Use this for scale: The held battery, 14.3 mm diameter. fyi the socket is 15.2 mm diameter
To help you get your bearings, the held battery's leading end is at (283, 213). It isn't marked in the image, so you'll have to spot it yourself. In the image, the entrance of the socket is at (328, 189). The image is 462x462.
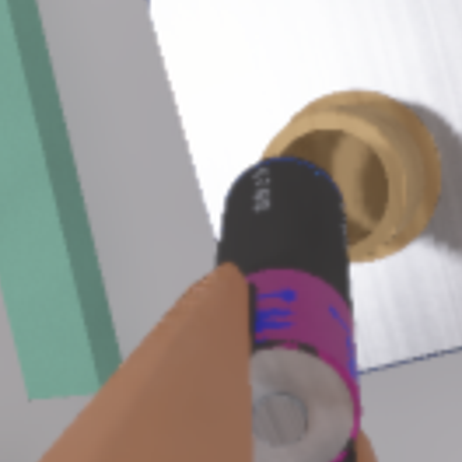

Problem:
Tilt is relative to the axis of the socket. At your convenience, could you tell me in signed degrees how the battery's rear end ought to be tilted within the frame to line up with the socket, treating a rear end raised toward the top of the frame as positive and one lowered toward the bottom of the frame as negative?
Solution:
+14°

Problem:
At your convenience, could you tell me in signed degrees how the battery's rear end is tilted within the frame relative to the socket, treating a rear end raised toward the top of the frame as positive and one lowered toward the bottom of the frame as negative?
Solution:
-14°

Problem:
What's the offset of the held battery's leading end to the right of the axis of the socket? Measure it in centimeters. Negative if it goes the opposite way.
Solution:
-0.23

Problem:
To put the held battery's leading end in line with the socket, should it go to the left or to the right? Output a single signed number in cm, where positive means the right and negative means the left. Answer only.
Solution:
+0.23

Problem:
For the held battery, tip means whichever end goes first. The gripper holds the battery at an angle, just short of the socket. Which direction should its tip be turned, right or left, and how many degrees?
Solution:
Right, 12 degrees

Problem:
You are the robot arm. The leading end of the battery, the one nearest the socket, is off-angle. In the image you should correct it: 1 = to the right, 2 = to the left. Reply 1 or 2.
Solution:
1

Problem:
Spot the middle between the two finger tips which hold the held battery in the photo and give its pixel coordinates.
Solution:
(280, 361)

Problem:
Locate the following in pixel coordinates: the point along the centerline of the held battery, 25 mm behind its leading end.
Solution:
(281, 300)

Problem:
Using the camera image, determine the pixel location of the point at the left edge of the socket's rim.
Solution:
(269, 188)

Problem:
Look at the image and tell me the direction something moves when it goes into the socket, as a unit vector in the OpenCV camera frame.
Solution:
[0.20, -0.20, 0.96]

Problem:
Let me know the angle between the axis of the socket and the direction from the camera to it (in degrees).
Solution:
13

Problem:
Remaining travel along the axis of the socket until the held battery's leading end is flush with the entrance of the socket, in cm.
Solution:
Hard to tell when looking along the axis: roughly 1.00 to 3.10 cm. A look from the side would settle it.

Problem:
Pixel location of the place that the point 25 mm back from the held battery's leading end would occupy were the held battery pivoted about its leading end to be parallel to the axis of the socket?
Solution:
(226, 242)

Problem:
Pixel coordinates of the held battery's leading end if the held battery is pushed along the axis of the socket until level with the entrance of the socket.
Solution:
(310, 199)

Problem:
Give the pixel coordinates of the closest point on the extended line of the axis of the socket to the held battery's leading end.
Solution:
(302, 203)
